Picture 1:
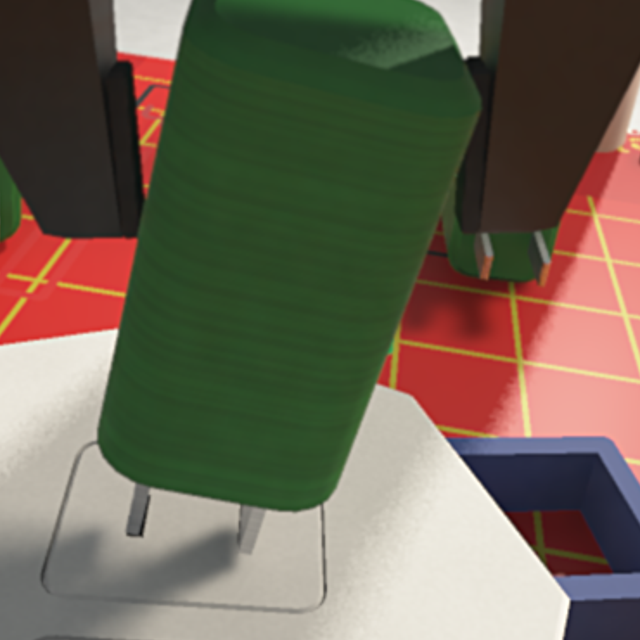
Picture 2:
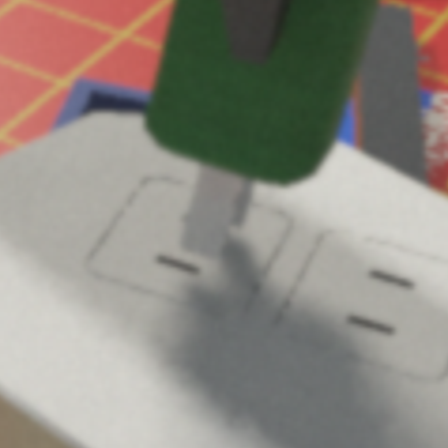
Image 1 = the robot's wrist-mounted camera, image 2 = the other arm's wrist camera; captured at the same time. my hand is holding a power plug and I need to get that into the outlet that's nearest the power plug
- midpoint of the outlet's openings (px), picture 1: (193, 518)
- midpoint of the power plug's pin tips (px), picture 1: (190, 524)
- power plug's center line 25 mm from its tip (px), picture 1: (240, 353)
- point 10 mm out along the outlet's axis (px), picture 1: (198, 452)
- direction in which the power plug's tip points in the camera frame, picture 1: [-0.26, 0.85, 0.46]
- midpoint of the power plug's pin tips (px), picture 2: (211, 237)
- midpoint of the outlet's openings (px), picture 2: (191, 243)
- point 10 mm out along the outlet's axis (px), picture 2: (201, 189)
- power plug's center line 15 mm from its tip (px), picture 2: (235, 150)
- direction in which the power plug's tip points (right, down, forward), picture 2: [-0.13, 0.86, 0.50]
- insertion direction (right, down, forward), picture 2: [-0.03, 0.80, 0.60]
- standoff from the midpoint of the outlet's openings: 2 mm
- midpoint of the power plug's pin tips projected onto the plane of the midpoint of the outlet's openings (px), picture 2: (209, 249)
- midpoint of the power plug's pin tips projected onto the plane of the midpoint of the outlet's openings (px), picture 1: (189, 537)

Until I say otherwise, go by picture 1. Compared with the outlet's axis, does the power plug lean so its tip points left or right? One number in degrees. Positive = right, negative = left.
-8

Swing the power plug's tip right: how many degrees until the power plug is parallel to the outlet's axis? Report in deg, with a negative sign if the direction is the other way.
+8

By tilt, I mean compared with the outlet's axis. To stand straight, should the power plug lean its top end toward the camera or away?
away

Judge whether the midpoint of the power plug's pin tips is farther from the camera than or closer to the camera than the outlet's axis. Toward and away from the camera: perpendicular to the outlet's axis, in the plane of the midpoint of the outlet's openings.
closer

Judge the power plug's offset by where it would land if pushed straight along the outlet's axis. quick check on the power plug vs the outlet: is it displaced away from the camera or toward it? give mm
toward the camera, 3 mm

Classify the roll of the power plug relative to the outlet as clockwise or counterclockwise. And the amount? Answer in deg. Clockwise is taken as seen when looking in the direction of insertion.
0 degrees

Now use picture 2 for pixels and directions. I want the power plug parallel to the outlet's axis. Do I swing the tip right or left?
right

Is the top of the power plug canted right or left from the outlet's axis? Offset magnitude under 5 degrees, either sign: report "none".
none
